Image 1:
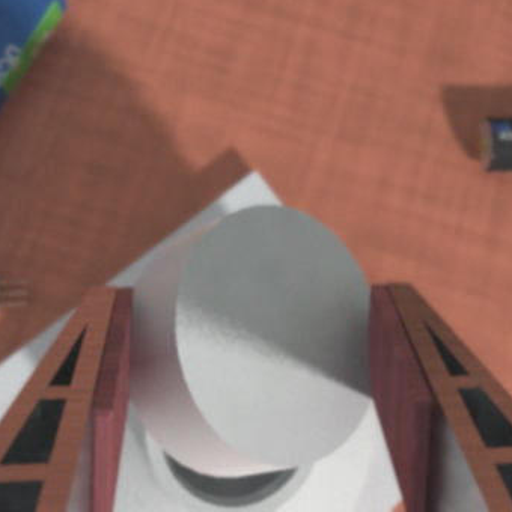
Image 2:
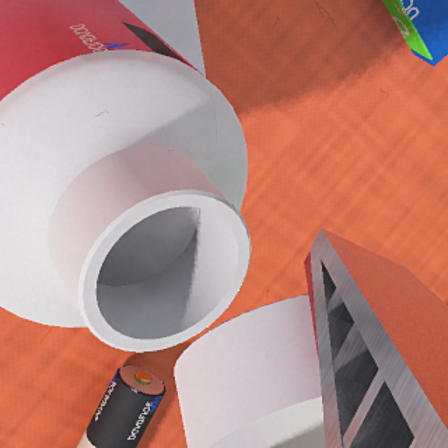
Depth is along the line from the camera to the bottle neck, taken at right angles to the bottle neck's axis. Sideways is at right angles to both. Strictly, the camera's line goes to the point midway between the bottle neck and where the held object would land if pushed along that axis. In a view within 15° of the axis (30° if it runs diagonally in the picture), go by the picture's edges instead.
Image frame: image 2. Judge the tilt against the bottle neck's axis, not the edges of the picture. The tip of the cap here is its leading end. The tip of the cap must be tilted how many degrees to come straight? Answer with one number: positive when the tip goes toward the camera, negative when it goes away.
-23°
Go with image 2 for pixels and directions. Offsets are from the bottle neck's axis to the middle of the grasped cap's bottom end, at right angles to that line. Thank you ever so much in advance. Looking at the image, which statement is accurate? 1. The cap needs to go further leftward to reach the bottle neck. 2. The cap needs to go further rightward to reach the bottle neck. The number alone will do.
1
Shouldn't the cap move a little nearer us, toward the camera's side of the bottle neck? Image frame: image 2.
Yes
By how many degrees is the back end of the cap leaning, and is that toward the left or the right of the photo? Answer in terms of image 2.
23°, toward the left.
